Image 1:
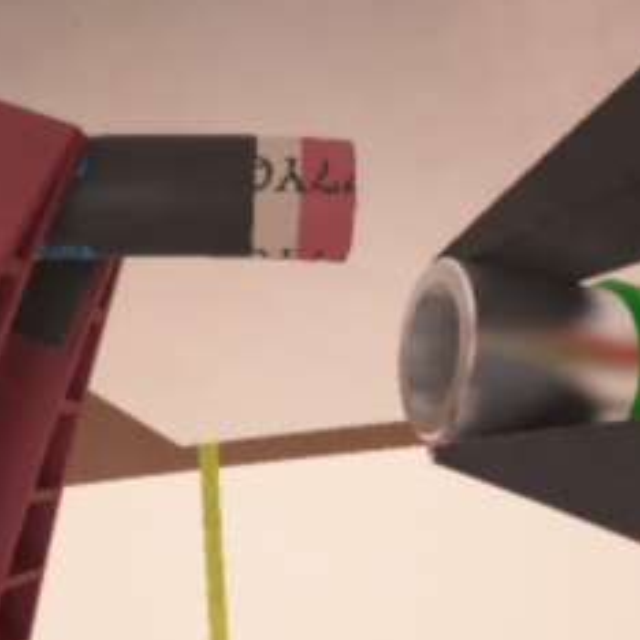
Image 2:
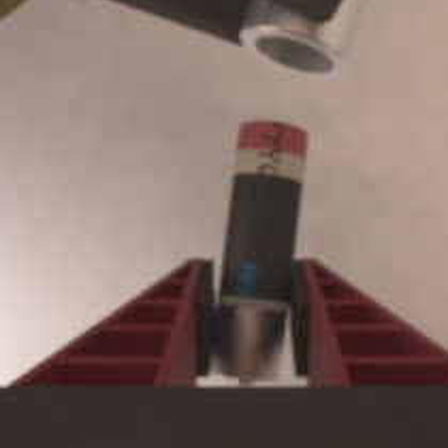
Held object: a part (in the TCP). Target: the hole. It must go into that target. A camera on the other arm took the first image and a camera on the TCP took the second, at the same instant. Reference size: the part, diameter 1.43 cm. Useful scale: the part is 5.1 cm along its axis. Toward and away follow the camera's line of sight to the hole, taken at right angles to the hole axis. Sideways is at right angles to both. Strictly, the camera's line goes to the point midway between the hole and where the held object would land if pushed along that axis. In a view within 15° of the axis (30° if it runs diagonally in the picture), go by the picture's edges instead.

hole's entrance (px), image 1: (430, 347)
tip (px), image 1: (349, 201)
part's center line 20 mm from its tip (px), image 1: (171, 195)
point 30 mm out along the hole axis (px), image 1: (165, 322)
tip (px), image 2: (274, 129)
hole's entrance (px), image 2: (294, 55)
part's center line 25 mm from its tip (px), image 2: (259, 250)
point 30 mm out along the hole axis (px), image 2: (244, 210)
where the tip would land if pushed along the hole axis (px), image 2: (289, 81)
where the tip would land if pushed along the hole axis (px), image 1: (435, 215)

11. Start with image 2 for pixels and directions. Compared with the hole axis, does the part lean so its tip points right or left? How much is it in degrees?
11 deg left

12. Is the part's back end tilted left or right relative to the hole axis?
right

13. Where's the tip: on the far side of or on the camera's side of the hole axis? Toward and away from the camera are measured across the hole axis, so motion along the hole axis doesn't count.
far side

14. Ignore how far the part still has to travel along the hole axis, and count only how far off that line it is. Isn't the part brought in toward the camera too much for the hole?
No

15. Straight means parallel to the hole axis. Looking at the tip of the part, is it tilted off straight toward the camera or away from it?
Away

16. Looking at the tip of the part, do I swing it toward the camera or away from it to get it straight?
Toward
